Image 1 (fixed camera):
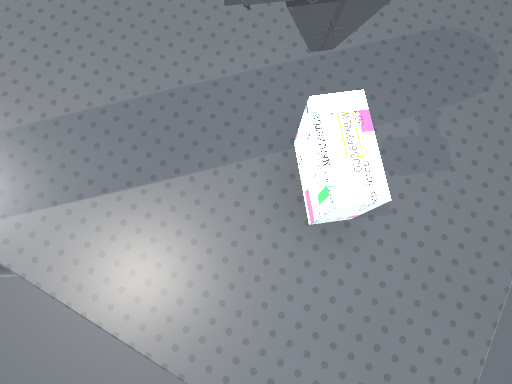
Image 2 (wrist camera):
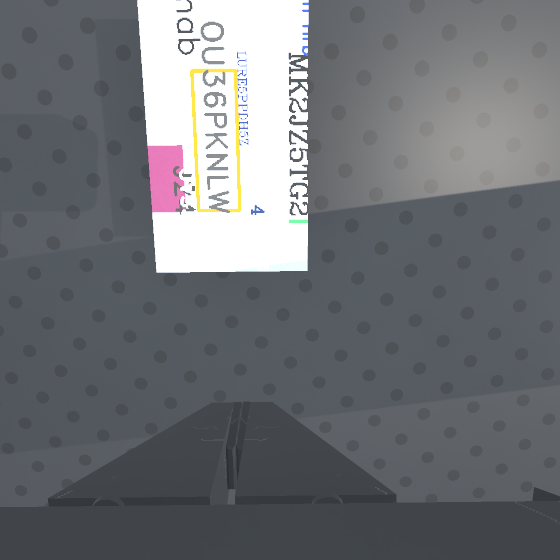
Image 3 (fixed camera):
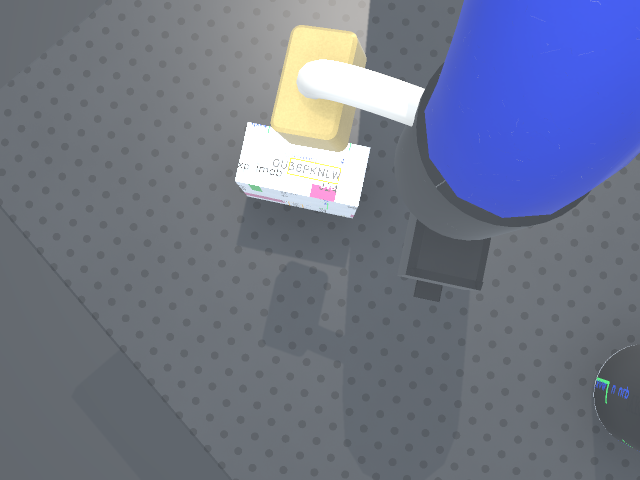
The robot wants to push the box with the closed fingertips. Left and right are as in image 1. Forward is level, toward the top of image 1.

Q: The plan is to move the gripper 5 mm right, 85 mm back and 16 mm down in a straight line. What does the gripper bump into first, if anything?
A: The box
